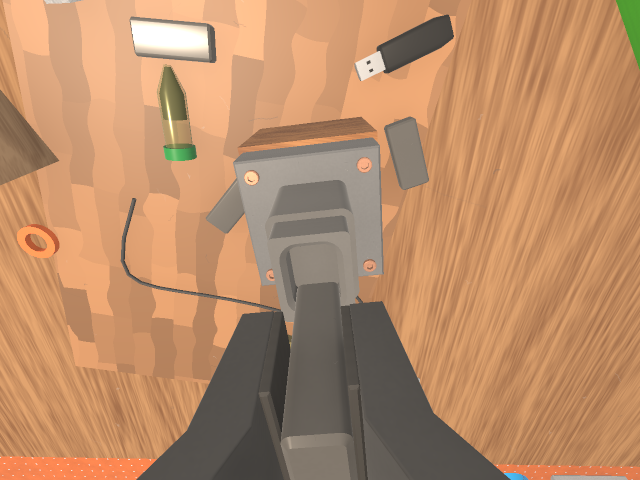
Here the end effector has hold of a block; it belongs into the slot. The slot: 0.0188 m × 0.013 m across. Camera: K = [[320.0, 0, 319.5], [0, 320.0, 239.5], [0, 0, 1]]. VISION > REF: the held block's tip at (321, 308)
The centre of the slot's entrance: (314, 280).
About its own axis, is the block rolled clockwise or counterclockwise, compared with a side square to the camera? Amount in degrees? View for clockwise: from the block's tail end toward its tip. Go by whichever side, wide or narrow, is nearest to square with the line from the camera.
counterclockwise, 6°

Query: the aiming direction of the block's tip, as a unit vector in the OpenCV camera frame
[0.00, -0.45, 0.89]

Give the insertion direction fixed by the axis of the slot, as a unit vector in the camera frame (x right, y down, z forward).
[0.00, -0.45, 0.89]

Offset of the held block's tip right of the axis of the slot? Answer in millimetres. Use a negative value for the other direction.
1.8

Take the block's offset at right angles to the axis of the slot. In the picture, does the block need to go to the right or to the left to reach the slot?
It needs to go to the left.

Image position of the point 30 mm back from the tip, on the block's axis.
(321, 443)

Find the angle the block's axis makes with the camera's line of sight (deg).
39°

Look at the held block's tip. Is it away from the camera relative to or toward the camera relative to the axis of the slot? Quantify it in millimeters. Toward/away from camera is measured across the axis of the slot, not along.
toward, 0.2 mm

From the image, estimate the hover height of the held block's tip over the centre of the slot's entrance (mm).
11.6 mm

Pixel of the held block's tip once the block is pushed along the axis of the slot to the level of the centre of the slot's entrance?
(320, 279)

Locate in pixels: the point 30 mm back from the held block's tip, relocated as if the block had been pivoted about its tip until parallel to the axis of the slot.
(321, 443)
